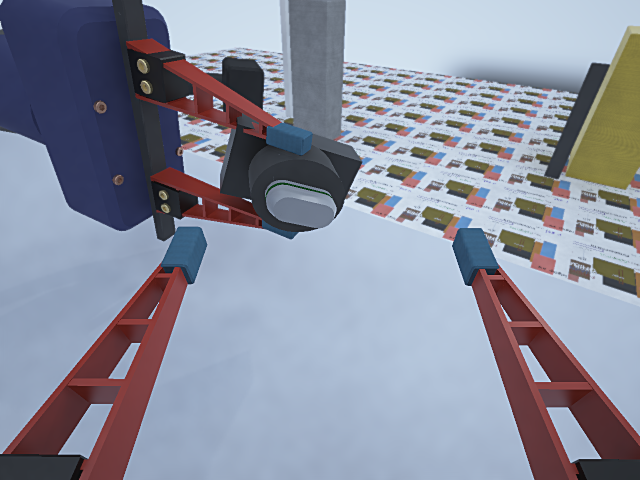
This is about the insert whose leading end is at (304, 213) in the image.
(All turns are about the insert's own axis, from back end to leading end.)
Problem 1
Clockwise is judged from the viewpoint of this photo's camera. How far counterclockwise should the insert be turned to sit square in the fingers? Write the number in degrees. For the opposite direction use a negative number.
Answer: +14
